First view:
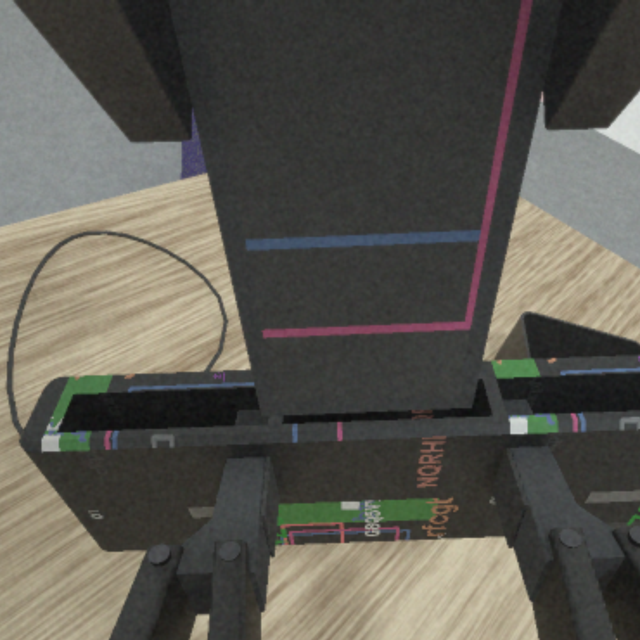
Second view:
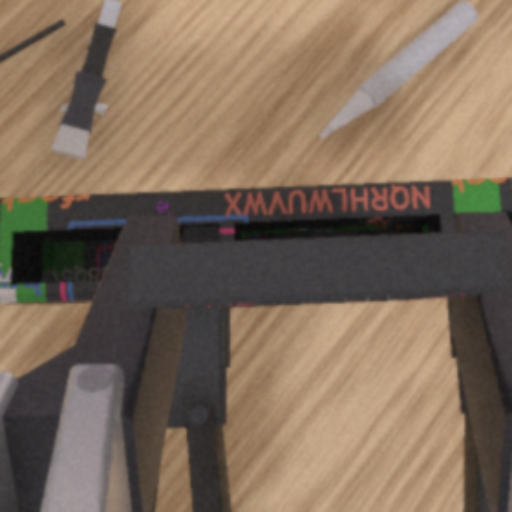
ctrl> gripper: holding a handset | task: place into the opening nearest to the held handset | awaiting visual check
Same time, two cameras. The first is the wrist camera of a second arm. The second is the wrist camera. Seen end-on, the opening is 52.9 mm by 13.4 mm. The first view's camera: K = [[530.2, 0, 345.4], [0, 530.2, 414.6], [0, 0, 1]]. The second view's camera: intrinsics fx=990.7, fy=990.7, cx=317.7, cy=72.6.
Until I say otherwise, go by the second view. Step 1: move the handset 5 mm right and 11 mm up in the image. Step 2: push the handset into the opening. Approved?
Yes. It's already straight, so go ahead.

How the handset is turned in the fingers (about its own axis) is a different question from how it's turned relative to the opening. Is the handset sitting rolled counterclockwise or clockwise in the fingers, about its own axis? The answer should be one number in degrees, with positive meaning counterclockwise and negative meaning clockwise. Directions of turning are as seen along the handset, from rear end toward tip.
2
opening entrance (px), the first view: x=385, y=400
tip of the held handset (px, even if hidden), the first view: x=365, y=402
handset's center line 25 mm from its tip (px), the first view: x=365, y=314
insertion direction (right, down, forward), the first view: [0.02, 0.66, 0.75]
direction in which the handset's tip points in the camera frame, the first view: [0.03, 0.66, 0.75]
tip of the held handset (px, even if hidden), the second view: x=317, y=288
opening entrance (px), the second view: x=338, y=244
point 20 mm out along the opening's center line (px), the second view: x=340, y=239
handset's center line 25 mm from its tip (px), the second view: x=317, y=285
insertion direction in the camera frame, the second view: [-0.01, 0.23, 0.97]
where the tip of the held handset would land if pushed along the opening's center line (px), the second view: x=317, y=289
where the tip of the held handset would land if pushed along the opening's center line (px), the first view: x=365, y=433

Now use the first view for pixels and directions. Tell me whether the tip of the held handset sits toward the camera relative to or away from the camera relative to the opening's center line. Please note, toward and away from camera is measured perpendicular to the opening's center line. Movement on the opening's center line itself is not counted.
toward

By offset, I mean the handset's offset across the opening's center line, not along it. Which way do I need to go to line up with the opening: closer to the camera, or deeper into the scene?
Deeper into the scene.
